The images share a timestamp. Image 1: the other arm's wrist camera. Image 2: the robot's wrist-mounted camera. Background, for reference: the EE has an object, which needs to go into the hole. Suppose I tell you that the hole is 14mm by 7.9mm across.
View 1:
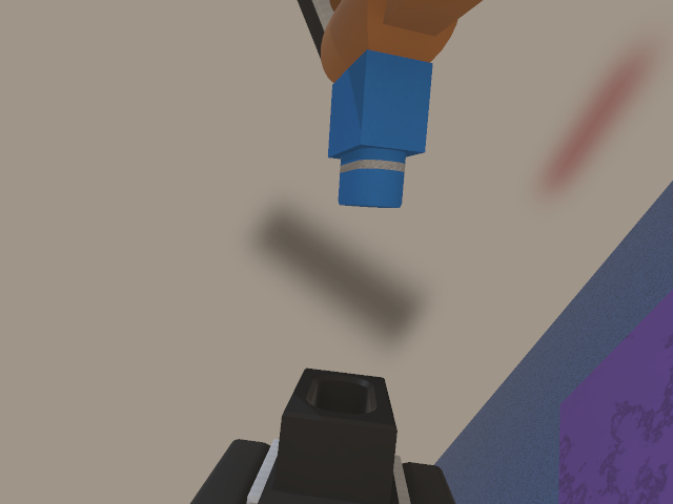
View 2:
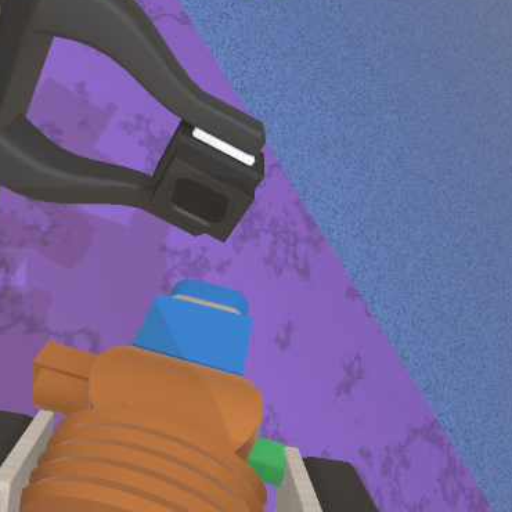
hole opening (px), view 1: (342,391)
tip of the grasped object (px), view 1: (367,206)
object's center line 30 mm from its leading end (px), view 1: (382,6)
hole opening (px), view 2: (200,202)
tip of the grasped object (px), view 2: (209,300)
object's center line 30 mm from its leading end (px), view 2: (162,445)
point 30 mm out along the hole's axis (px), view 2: (180,292)
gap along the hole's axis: 27.5 mm
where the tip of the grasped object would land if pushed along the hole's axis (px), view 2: (221,217)
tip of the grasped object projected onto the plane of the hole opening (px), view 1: (349,379)
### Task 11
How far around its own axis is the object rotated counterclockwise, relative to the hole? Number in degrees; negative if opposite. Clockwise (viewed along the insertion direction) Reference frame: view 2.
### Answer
21
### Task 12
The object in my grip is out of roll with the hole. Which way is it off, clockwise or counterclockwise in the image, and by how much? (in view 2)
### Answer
Counterclockwise, by 21°.
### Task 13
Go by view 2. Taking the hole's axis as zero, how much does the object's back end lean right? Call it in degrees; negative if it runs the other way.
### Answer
-6
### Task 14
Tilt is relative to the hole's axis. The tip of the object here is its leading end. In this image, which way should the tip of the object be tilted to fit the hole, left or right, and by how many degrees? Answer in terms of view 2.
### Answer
Left, 6 degrees
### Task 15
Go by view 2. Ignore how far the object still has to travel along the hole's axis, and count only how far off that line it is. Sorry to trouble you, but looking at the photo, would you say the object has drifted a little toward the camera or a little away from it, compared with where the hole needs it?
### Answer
away
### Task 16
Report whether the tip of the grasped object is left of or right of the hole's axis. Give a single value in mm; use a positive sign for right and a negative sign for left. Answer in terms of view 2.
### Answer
5.2
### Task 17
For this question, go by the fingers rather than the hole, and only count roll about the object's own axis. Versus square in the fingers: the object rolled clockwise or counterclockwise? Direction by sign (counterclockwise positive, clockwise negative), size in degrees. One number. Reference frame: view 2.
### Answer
-1
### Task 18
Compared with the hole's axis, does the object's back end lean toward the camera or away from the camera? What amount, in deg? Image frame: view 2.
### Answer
toward, 4 deg
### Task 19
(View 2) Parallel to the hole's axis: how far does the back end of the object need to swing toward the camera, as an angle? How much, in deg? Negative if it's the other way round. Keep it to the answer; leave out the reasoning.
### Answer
-4
